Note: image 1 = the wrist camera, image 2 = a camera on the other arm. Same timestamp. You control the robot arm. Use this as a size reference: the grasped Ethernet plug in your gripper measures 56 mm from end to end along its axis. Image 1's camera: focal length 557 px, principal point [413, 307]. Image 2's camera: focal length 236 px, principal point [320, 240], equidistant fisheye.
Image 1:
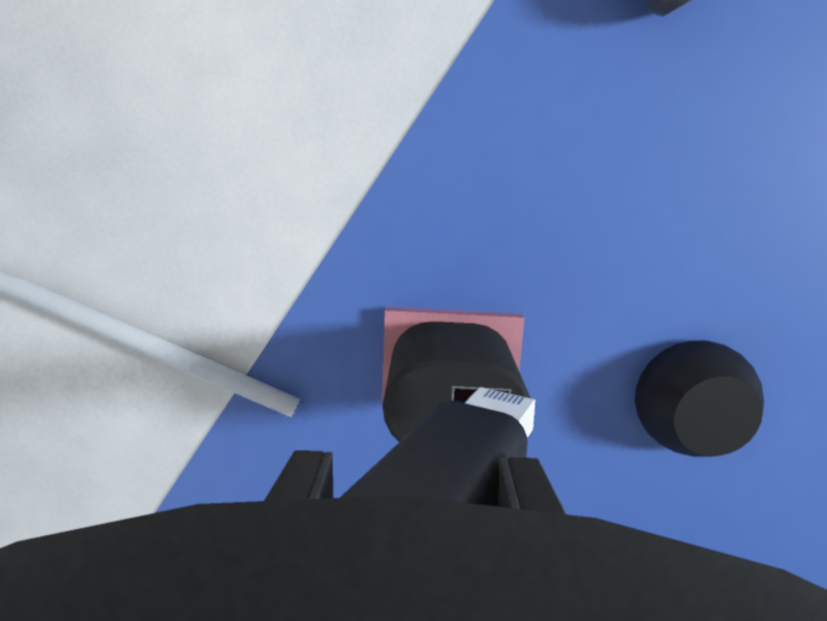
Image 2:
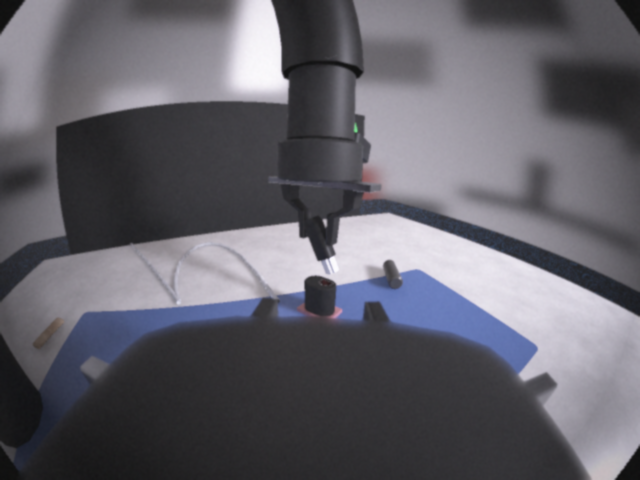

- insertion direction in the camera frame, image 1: [0.03, -0.25, 0.97]

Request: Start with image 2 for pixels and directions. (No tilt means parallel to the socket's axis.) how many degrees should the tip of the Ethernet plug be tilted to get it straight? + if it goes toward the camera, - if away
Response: -13°

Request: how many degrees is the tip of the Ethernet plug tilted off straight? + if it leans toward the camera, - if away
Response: +13°
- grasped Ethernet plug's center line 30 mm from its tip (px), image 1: [444, 483]

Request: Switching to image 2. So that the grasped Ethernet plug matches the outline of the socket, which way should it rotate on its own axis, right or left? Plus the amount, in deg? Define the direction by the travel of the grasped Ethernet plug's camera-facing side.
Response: left, 1°
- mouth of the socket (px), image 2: [325, 282]
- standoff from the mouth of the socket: 11 mm
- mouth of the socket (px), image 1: [480, 404]
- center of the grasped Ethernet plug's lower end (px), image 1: [506, 407]
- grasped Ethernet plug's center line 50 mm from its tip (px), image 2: [313, 224]
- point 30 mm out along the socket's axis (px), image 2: [326, 254]
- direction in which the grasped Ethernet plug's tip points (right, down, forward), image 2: [0.36, 0.93, 0.08]
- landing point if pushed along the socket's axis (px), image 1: [499, 386]

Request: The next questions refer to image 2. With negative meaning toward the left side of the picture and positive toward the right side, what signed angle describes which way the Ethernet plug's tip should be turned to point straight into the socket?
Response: -23°

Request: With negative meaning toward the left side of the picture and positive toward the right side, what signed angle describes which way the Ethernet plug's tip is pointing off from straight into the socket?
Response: +23°
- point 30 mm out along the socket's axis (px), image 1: [495, 476]
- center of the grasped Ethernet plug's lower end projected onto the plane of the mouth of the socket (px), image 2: [331, 282]
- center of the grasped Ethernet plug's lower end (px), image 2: [332, 272]

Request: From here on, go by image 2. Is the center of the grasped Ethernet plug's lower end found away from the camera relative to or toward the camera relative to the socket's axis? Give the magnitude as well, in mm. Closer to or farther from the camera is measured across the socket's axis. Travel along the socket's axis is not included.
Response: away, 2 mm

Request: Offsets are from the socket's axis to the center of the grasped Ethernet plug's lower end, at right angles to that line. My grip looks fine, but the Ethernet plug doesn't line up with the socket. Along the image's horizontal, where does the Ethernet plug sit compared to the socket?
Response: To the right of it.

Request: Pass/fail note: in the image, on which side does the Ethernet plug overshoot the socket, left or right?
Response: Right
